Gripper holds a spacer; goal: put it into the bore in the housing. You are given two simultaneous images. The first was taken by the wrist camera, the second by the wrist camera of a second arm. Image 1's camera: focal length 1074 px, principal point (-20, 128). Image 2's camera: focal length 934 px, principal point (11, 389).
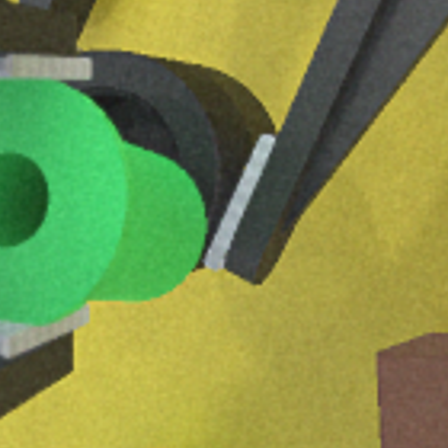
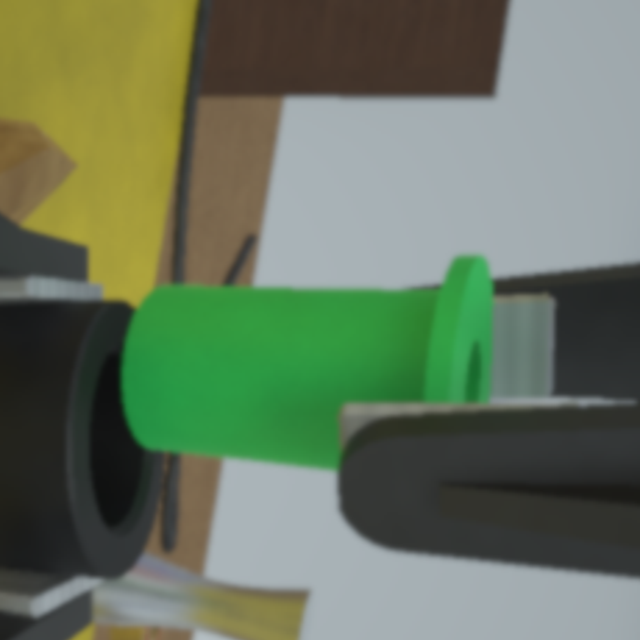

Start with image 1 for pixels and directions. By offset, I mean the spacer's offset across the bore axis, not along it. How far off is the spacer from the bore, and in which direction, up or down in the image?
7.5 mm down
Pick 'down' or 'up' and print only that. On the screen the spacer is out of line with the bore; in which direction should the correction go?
up
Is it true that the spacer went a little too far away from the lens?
No
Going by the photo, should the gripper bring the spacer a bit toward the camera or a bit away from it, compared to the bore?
A bit away from the camera, 4.9 mm.
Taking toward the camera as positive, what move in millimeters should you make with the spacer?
-4.9 mm
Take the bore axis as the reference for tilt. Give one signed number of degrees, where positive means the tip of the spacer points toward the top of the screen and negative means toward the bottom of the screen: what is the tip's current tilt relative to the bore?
-8
